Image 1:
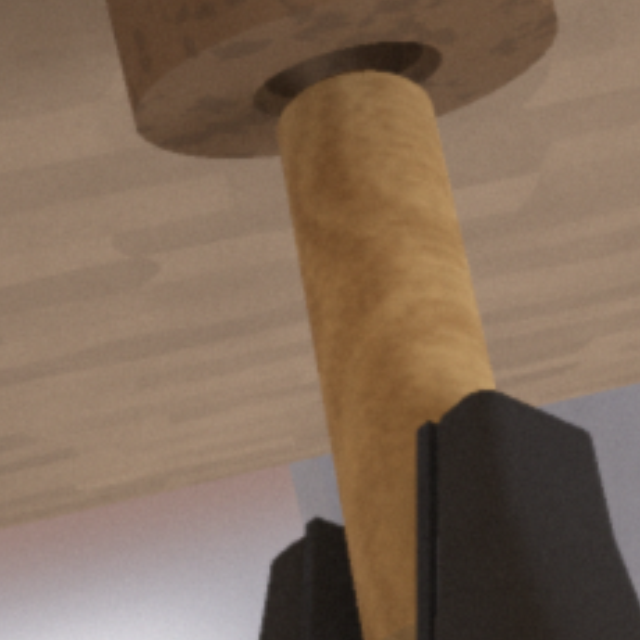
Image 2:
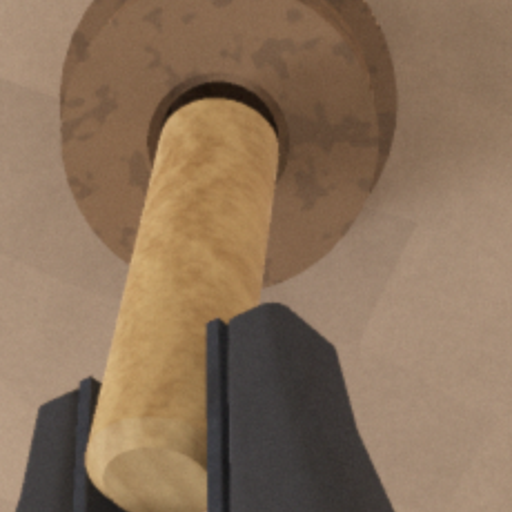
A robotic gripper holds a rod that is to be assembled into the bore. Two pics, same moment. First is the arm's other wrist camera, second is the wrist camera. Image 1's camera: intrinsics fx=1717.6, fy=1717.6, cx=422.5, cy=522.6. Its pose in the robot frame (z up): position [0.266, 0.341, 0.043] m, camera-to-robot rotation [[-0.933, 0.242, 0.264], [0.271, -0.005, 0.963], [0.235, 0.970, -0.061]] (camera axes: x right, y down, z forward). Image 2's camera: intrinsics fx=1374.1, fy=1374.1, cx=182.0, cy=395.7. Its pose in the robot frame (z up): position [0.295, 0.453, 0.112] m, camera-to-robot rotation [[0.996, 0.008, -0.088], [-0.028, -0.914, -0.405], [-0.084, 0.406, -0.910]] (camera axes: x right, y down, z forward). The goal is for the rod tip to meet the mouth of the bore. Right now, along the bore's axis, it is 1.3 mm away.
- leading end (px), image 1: [352, 108]
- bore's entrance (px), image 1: [347, 81]
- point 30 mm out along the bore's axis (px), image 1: [479, 624]
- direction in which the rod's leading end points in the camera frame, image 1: [-0.17, -0.89, 0.42]
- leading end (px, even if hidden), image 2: [220, 140]
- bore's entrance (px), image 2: [218, 144]
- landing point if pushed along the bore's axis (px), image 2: [221, 135]
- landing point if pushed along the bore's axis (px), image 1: [346, 85]
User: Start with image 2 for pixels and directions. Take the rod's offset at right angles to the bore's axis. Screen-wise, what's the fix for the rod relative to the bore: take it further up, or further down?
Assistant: Take it further down on the screen.
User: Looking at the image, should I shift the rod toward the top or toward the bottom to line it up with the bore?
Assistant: Shift it toward the bottom of the image.
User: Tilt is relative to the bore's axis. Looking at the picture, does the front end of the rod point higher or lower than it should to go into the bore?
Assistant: higher
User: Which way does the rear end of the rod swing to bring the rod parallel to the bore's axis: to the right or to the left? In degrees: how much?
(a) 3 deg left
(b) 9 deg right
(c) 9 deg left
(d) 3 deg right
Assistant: d
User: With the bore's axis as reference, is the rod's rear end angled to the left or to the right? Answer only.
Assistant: left
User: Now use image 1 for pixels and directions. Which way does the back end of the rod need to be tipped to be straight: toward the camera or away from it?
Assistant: The back end needs to be tipped away from the camera.
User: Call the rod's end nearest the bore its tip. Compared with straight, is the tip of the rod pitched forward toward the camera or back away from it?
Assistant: The tip is pitched back away from the camera.
